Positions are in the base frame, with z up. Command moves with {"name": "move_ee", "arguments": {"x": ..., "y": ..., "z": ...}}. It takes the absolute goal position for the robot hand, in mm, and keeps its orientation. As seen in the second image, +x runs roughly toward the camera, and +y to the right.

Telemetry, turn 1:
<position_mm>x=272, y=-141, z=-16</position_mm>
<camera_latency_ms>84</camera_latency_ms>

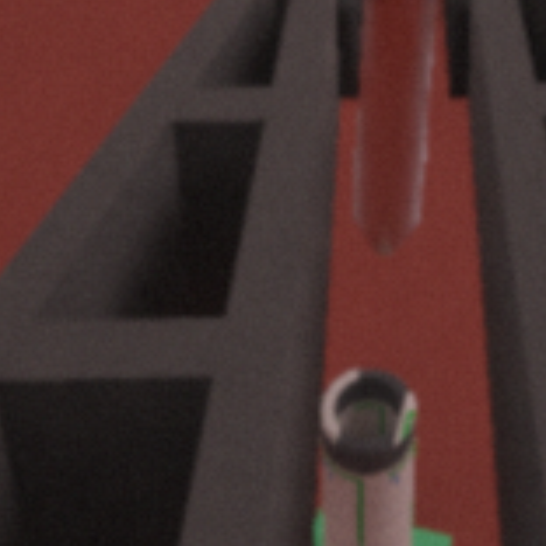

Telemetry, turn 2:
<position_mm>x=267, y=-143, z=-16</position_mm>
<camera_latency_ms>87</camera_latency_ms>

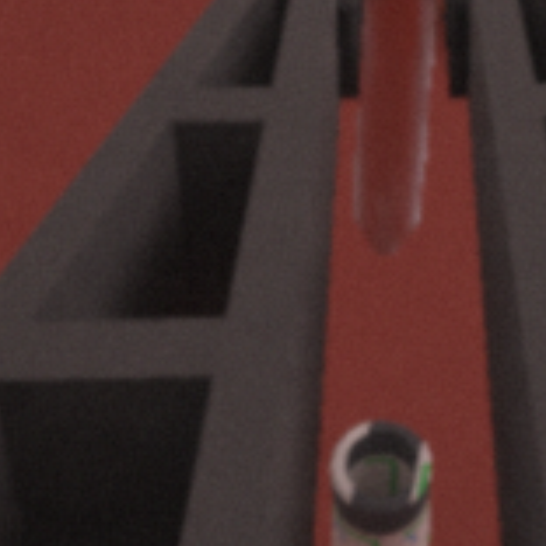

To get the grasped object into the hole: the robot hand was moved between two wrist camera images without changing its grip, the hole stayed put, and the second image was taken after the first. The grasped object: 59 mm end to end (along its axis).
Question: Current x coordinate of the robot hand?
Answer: 267 mm

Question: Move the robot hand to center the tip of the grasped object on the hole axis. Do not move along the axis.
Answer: {"name": "move_ee", "arguments": {"x": 273, "y": -143, "z": -16}}

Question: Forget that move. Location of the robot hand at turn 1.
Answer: x=272, y=-141, z=-16
